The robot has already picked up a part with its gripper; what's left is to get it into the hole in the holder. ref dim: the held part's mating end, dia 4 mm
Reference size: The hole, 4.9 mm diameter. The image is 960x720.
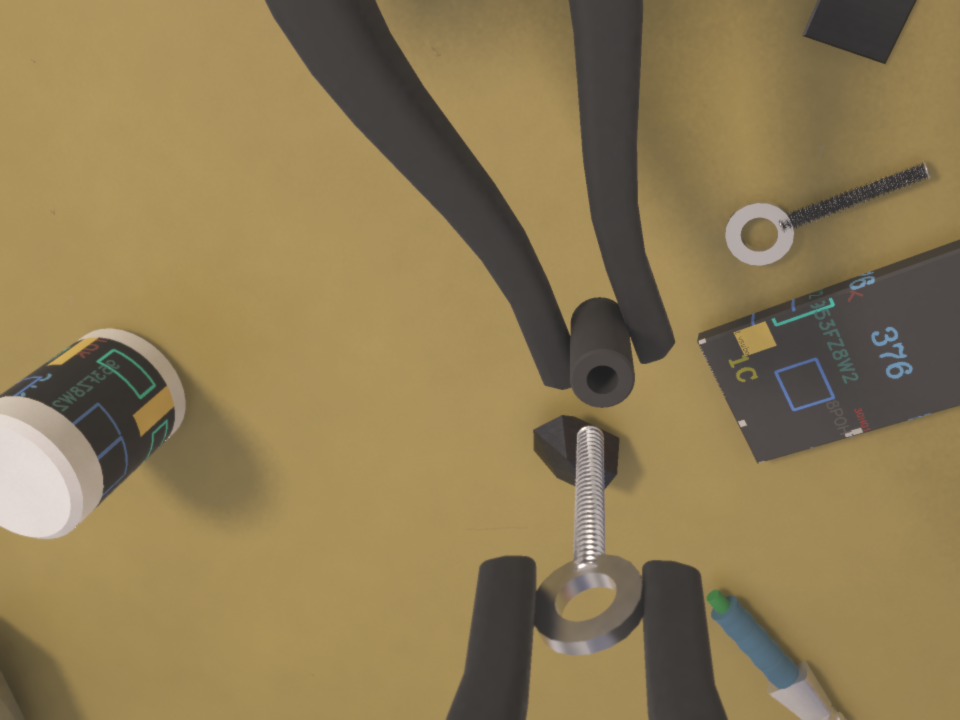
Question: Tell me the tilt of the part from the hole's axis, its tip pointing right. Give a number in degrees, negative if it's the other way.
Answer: 1.4
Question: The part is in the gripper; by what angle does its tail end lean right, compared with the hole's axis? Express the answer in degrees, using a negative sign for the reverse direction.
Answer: -1.4
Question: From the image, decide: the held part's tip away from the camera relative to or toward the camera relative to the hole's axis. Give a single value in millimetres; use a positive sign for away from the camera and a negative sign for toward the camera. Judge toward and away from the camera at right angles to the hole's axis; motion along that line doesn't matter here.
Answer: 4.5
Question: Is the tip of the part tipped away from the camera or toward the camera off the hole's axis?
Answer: Toward
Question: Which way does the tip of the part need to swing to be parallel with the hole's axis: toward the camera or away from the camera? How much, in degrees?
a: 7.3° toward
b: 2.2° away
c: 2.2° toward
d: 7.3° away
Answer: d
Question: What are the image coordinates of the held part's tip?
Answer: (590, 435)
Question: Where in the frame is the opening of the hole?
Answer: (602, 379)
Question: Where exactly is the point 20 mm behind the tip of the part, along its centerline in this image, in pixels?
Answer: (589, 526)
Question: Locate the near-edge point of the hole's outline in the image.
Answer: (601, 365)
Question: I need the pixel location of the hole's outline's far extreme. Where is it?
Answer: (603, 394)
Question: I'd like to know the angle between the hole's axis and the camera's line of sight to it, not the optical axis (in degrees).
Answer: 24.9
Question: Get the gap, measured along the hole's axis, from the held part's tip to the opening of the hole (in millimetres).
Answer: 9.5
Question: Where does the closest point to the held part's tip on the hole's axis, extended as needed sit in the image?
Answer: (604, 407)
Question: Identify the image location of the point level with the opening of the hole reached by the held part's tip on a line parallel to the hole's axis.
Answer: (589, 406)
